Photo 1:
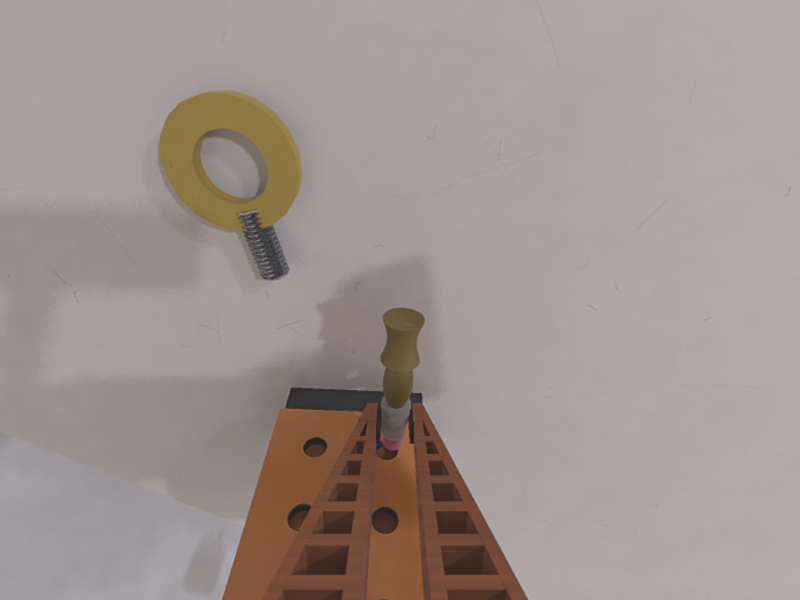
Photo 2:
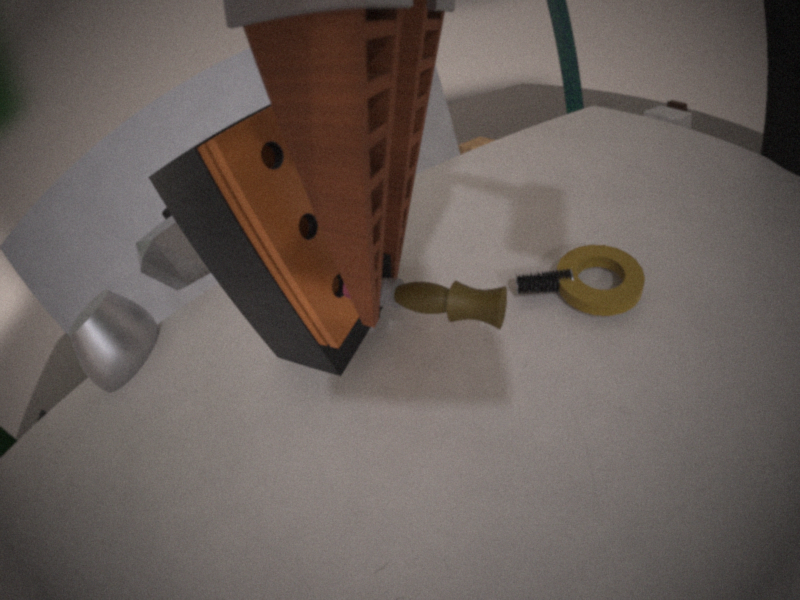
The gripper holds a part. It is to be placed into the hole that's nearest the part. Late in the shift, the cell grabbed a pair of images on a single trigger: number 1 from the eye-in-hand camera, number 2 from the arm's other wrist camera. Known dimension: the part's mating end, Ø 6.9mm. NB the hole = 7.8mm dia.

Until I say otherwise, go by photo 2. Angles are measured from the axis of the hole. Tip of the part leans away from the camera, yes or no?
No
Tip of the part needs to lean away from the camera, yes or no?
Yes
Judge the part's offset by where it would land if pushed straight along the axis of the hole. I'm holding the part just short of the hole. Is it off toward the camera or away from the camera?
It's off toward the camera.
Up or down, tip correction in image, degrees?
Down 2.1°
